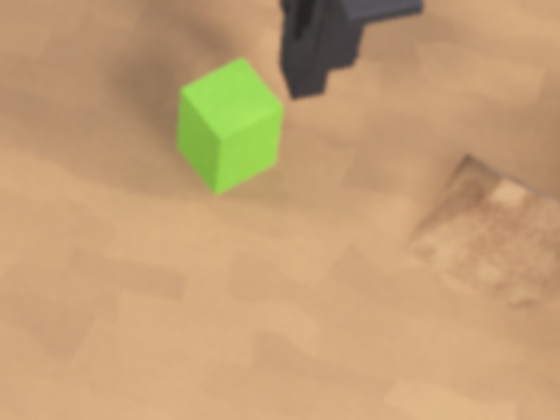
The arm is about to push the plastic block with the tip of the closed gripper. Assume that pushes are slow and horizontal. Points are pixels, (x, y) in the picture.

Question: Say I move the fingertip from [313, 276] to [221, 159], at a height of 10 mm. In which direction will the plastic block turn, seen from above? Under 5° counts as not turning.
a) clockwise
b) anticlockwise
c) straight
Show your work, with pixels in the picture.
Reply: In the picture, it goes mostly up.
The center of mass is at [228, 127]. Projected to the push's height, it's at [227, 139].
The push's line passes left of the center of mass.
Pushing up, left of the center of mass, turns it clockwise.
Answer: a
